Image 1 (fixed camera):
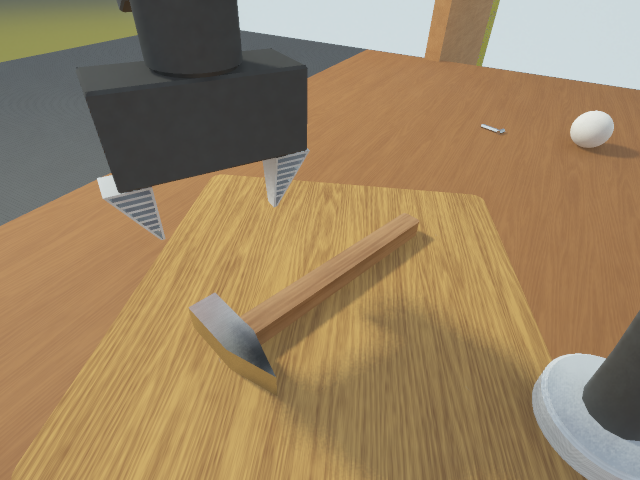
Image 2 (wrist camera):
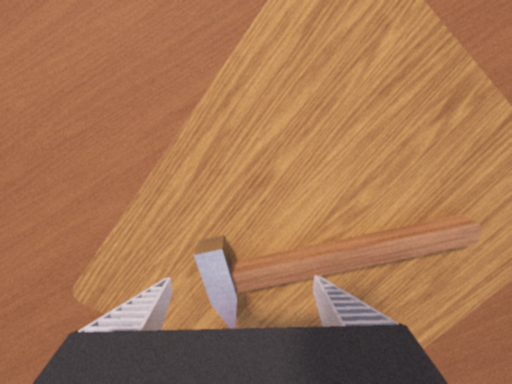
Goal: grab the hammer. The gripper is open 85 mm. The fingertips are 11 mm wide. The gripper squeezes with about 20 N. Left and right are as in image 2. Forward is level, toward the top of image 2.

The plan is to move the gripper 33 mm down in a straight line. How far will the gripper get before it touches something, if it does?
All the way
